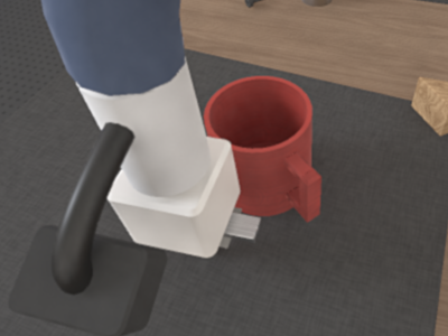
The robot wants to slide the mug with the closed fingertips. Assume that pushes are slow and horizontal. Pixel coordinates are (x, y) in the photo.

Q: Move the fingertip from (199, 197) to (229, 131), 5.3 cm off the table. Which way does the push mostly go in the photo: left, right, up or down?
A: up

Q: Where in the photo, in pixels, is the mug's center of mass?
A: (267, 156)

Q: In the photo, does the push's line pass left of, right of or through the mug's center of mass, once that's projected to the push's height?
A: Left of it

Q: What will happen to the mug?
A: It slides, and turns clockwise by about 30° (seen from above).
